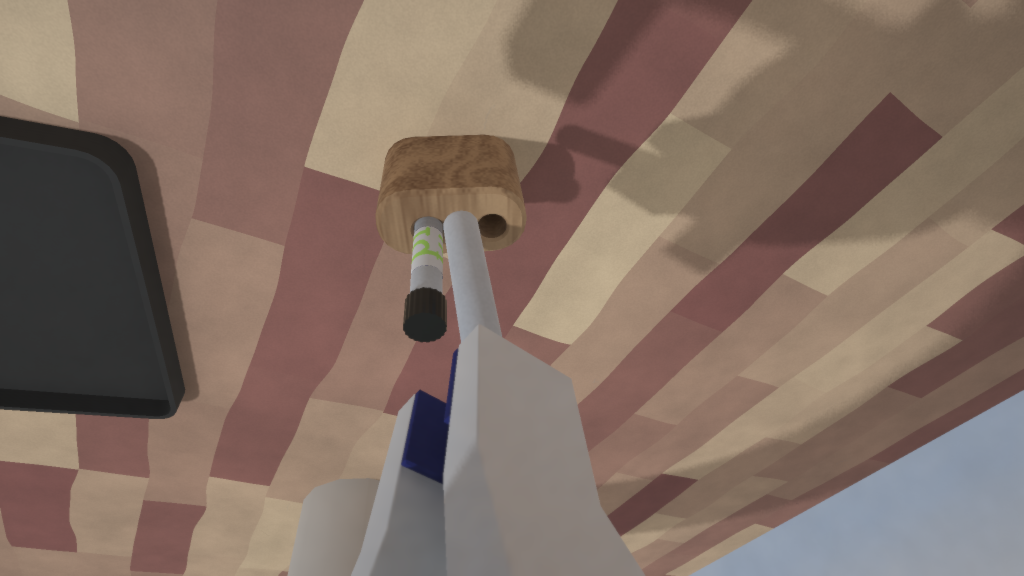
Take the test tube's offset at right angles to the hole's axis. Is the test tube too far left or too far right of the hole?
left
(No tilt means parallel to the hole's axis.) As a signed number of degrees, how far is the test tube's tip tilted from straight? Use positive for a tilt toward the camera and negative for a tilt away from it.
+10°
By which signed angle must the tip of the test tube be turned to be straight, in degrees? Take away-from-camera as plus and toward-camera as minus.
+10°
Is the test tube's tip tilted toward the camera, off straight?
Yes.
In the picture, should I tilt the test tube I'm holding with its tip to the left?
No
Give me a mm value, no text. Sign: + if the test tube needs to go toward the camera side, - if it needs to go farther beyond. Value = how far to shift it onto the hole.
-19.9
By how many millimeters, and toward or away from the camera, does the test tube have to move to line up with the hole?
19.9 mm away from the camera.
